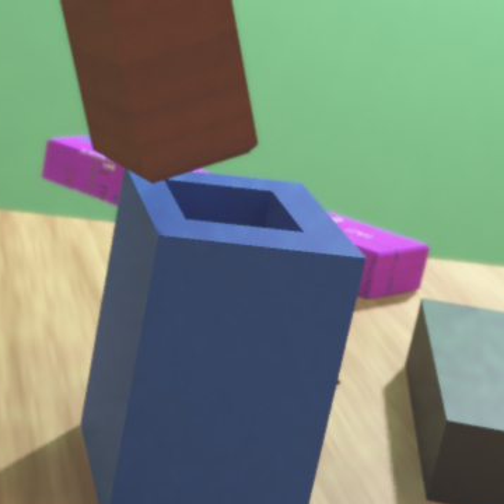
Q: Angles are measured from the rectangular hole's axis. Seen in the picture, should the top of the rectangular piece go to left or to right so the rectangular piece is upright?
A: right
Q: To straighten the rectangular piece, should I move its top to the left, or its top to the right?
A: Top to the right
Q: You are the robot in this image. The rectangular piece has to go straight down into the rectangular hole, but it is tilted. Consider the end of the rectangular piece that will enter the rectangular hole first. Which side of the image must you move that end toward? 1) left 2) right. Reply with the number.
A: 1
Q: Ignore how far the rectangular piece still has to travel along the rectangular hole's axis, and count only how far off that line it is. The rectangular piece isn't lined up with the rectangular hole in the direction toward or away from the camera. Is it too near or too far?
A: Too near
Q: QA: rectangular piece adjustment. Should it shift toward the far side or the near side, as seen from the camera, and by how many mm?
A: Far side, 7.7 mm
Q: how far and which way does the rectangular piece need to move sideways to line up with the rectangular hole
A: 9.5 mm right
